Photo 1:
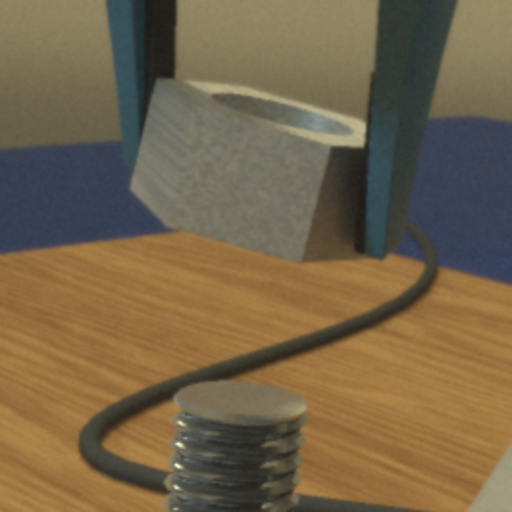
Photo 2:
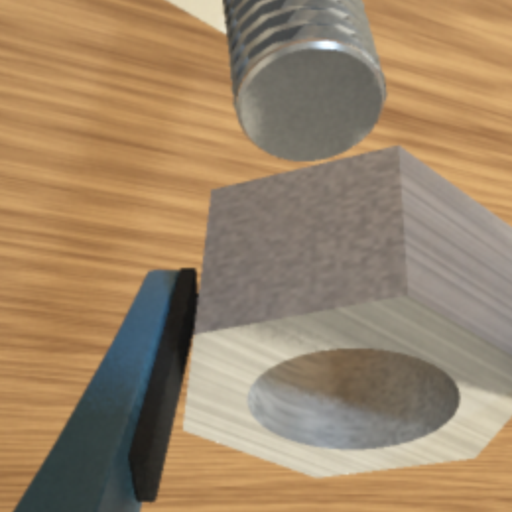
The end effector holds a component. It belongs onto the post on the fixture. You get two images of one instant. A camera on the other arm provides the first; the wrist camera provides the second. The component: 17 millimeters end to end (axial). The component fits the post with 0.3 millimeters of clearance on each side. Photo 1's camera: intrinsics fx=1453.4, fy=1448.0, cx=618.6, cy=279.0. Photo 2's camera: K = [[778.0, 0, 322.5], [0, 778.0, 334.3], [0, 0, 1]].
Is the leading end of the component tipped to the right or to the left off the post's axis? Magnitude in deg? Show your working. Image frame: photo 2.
Leading end at (351, 267)
10 mm back along its center line: (352, 344)
If it were straight, that would be at (366, 343)
The difference has a component of 14.3 px to the left
At about 9.77 px/mm, that's 14.3 / 9.77 = 1.5 mm
Its back end leans asin(1.5 / 10) = 9° that way, so its leading end points to the right
=> Right, 9 degrees

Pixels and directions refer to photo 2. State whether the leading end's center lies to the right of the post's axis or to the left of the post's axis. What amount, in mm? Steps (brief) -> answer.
Leading end at (351, 267), post at (311, 108)
Gap along the axis ≈ 26.1 mm
Pushed straight on, it lands at (318, 108)
Its miss has a component of 6.7 px to the right
Scale that way ≈ 7.83 px/mm
Offset = 6.7 / 7.83 = 0.9 mm
=> Right, 0.9 mm

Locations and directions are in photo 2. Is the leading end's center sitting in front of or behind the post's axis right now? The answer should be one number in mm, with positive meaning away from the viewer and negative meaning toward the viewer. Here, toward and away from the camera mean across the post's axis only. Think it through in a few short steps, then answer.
Photo 2: leading end at (351, 267), post at (311, 108)
Photo 1: leading end at (255, 225), post at (242, 397)
Let g be the gap along the axis, d the offset away from photo 2's camera, and s the offset to the right in photo 2
s ≈ 0.9 mm
In photo 2 it looks 17.2 mm out along the axis: 0.65 g + 0.76 d = 17.2
In photo 1 it looks 25.2 mm out along the axis: 0.96 g + 0.25 d + 0.09 s = 25.2
Solving: g = 26.1 mm, d = 0.3 mm
=> 0.3
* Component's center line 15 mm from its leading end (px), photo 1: (280, 126)
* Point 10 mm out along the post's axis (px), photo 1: (249, 332)
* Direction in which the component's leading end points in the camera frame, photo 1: [-0.29, 0.94, 0.19]
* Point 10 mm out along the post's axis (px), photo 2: (322, 164)
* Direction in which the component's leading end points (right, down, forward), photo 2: [0.01, -0.84, 0.55]
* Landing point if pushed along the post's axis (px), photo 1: (237, 396)

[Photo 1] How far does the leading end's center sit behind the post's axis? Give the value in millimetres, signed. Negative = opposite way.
0.4
